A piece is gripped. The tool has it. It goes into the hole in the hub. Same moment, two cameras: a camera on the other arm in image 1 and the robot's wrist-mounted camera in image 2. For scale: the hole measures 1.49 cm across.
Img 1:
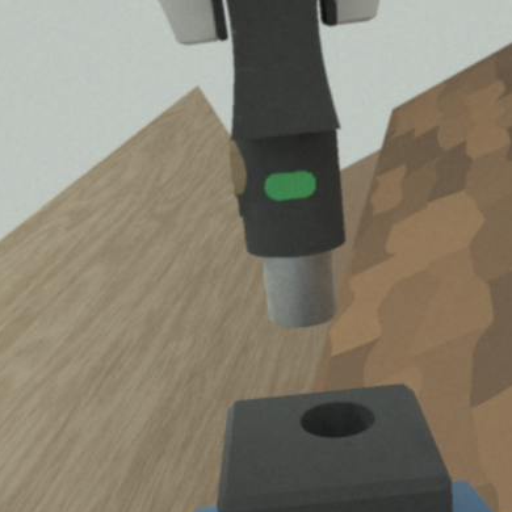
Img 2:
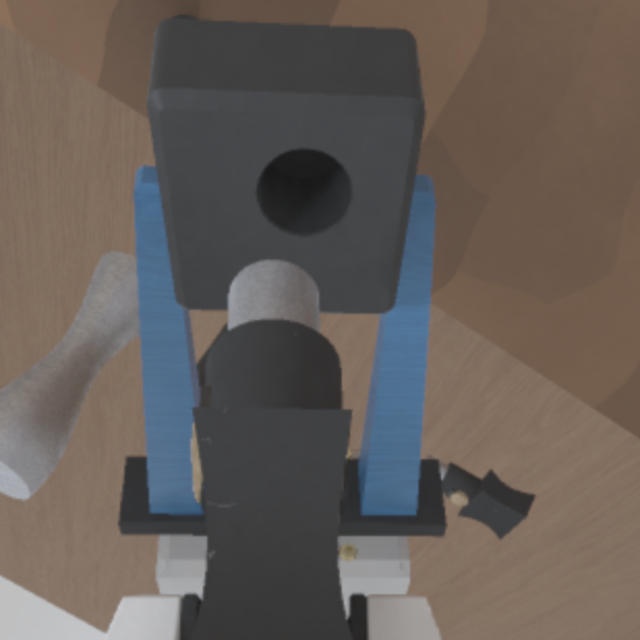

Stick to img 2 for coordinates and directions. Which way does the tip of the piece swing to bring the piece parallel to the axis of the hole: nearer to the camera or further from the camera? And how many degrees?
0 degrees
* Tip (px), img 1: (303, 315)
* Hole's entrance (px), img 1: (337, 418)
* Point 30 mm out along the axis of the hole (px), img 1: (325, 277)
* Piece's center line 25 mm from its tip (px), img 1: (290, 187)
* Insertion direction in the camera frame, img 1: [0.10, 0.95, 0.31]
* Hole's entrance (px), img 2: (304, 194)
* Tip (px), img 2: (274, 295)
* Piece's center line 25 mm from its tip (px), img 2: (274, 431)
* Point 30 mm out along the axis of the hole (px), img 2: (308, 335)
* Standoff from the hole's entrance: 23 mm
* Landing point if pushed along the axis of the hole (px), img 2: (274, 192)
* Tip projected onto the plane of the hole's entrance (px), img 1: (313, 420)

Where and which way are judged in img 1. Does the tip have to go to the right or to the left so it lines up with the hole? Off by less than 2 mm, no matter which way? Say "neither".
Right
